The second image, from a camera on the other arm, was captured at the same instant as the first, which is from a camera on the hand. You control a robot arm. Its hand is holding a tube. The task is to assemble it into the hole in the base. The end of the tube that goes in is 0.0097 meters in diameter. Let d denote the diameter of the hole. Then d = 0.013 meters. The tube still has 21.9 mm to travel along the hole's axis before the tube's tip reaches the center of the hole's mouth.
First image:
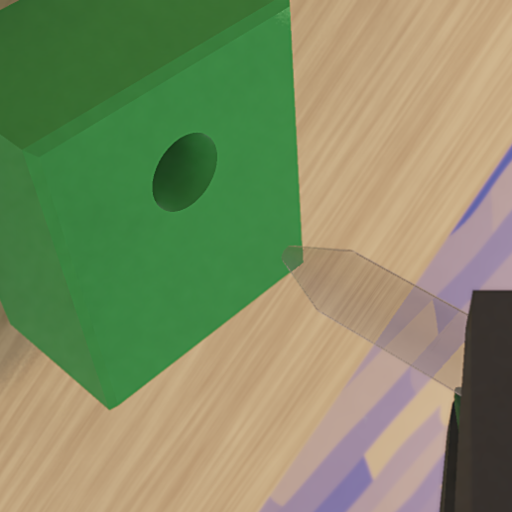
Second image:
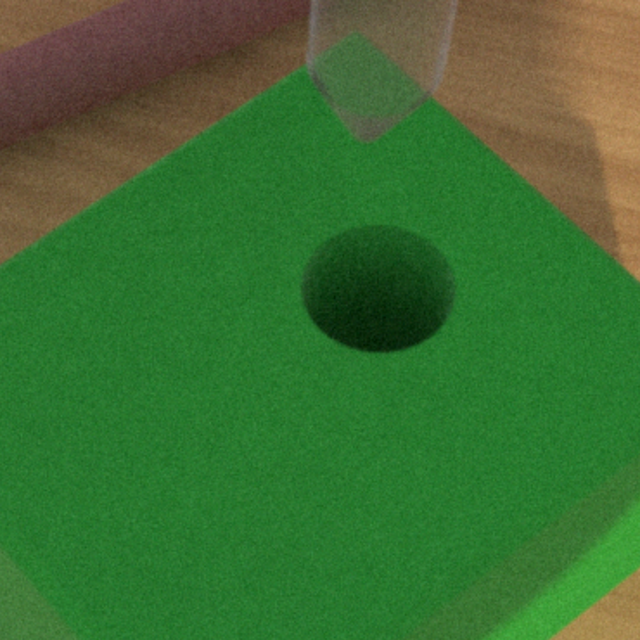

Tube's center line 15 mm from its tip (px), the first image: (373, 302)

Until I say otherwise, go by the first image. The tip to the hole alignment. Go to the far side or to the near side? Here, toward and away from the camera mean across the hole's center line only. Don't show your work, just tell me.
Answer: Near side
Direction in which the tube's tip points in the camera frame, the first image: [-0.78, -0.49, 0.39]
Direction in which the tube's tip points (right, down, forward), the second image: [0.01, 0.40, 0.92]
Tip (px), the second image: (366, 128)
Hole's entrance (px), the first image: (185, 172)
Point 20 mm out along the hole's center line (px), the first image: (280, 234)

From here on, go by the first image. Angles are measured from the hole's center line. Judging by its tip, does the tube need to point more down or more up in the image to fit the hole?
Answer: up
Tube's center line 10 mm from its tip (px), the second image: (377, 48)

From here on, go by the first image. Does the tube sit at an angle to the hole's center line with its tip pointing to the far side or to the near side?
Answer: Near side
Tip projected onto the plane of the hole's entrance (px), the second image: (355, 294)
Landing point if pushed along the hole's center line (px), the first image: (183, 185)
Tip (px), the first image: (286, 253)
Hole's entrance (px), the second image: (378, 287)
